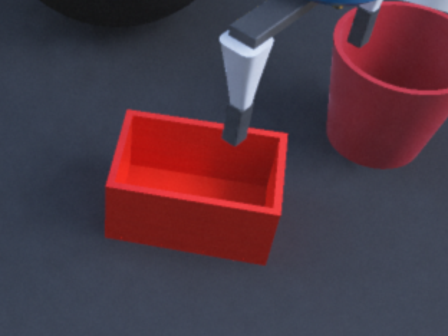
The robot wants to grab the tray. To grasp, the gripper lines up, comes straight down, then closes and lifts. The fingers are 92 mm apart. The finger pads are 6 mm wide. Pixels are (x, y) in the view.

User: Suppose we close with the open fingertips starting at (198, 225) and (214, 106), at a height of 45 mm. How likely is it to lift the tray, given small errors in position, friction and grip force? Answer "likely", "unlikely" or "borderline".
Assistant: borderline
